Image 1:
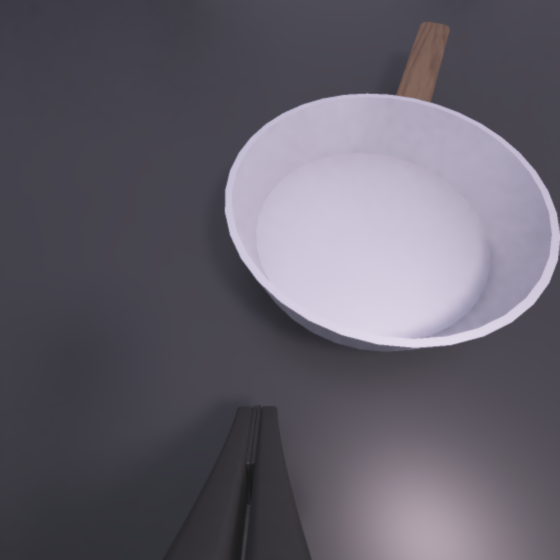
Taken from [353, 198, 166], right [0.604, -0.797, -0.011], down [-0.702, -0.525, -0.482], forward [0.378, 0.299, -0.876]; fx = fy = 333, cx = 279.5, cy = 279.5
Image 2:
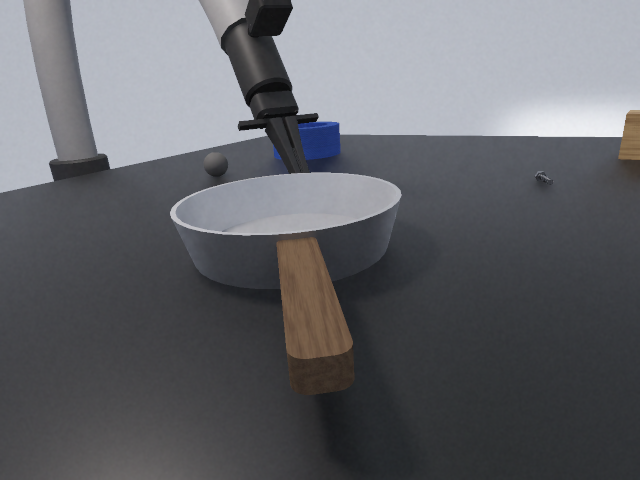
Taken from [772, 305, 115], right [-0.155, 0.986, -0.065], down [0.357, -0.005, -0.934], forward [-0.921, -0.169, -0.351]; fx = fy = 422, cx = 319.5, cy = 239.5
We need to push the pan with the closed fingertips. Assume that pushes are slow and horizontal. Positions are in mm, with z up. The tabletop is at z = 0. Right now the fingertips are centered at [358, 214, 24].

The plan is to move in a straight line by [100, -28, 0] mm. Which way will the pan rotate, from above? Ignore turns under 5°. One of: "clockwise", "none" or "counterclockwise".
counterclockwise

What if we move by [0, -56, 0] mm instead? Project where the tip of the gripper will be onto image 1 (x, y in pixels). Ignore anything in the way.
[384, 527]
